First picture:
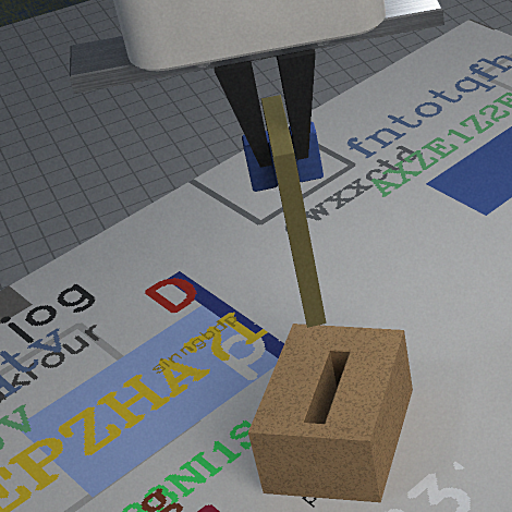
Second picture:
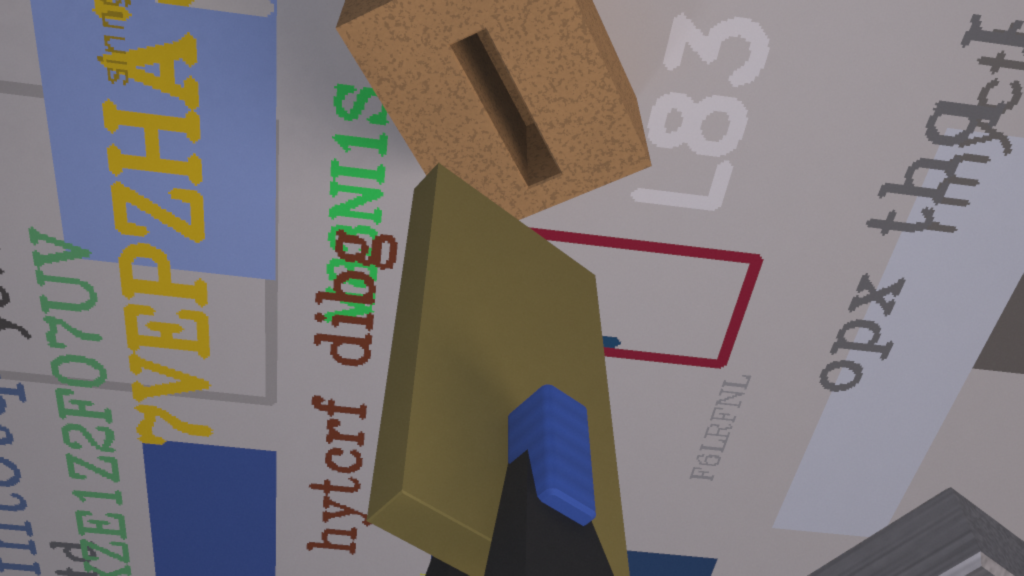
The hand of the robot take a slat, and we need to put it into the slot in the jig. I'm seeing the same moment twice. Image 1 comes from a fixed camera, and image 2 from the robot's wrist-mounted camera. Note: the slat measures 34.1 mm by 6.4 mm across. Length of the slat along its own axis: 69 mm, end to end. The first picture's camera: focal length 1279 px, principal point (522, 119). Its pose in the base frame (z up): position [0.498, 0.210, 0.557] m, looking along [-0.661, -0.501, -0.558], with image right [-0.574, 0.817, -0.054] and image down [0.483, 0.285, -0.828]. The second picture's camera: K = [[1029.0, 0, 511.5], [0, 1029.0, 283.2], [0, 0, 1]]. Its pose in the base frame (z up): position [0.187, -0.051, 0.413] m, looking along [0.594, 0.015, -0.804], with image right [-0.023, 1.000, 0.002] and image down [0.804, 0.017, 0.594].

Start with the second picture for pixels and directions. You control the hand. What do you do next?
Roll the slat 24° clockwise, as seen from its rear end. Then slide it straight in.
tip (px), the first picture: (309, 293)
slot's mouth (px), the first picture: (327, 385)
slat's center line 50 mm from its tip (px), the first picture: (286, 174)
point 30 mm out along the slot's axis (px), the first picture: (315, 323)
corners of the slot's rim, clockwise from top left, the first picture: (329, 349), (349, 351), (324, 423), (303, 421)
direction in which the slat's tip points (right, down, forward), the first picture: [0.05, 0.83, 0.56]
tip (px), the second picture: (507, 232)
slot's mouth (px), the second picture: (507, 112)
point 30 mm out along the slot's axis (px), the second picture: (507, 190)
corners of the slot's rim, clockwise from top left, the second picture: (449, 46), (484, 29), (560, 174), (527, 187)
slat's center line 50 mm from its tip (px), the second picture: (506, 450)
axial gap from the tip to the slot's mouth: 43.8 mm
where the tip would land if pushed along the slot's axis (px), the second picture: (507, 111)
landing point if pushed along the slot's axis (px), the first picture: (327, 385)
